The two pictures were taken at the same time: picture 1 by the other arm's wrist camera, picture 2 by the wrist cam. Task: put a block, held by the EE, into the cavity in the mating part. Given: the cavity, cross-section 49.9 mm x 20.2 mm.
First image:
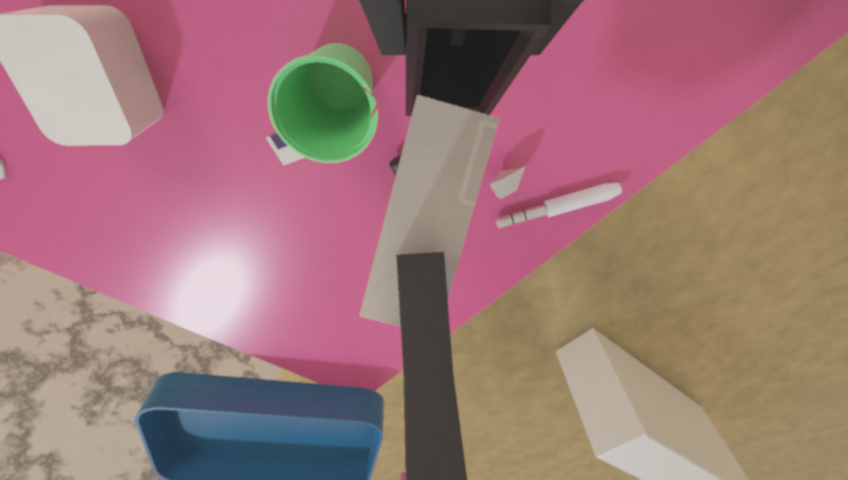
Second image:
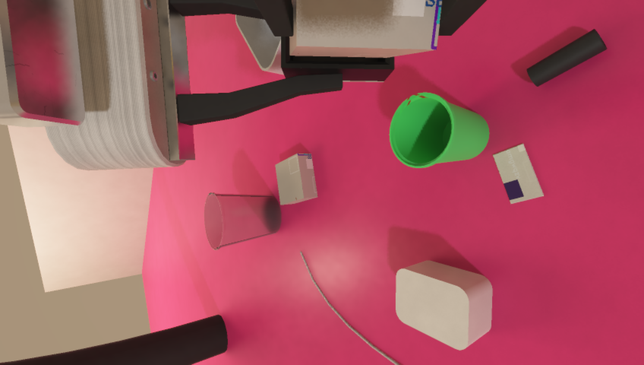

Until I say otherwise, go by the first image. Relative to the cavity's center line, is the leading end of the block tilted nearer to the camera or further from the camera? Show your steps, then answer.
If it were straight, the block would be seen about 73° from end-on
It's seen about 80° from end-on
Its rear end leans 80 - 73 = 7° further from the camera, so its leading end points nearer to the camera
So: nearer
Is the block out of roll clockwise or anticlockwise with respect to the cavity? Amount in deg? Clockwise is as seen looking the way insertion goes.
anticlockwise, 1°
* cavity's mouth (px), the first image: (459, 82)
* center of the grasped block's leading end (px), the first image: (449, 125)
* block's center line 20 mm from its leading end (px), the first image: (429, 196)
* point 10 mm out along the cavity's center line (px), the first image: (459, 119)
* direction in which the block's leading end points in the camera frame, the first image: [0.26, -0.96, -0.11]
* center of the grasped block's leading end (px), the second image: (340, 36)
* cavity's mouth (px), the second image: (338, 39)
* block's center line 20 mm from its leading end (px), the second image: (349, 30)
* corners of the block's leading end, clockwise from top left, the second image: (288, 12), (389, 16), (386, 57), (289, 55)
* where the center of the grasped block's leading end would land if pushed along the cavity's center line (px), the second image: (338, 45)
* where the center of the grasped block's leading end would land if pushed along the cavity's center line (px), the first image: (449, 82)
